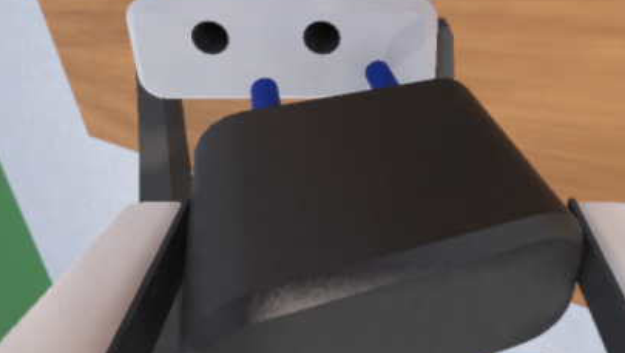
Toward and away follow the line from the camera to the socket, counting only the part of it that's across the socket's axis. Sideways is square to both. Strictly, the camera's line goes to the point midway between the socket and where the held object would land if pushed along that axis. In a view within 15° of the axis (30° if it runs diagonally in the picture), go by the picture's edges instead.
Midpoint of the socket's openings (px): (266, 37)
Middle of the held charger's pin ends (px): (321, 78)
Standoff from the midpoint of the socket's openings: 3 mm
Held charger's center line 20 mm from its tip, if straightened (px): (304, 160)
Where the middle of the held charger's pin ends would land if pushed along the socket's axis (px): (324, 68)

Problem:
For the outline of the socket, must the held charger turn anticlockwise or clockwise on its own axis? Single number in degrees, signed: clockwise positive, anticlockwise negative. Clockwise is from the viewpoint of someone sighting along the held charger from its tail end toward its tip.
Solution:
0

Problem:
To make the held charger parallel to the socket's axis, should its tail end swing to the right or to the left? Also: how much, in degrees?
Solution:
17° left

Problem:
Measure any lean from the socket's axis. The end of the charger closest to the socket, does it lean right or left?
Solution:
It leans left.

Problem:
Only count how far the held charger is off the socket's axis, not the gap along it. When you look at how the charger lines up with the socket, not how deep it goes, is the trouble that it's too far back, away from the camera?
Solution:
Yes

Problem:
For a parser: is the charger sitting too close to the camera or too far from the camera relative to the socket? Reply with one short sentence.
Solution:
It is too far from the camera.

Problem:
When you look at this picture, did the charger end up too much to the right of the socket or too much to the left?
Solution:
right

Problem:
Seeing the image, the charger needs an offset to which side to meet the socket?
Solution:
The left
